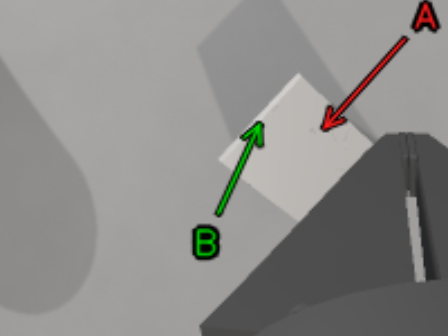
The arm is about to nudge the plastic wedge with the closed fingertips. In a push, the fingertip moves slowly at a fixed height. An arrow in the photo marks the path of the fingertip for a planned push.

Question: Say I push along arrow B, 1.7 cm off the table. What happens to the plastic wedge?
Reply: It slides, and turns clockwise by about 35° (seen from above).
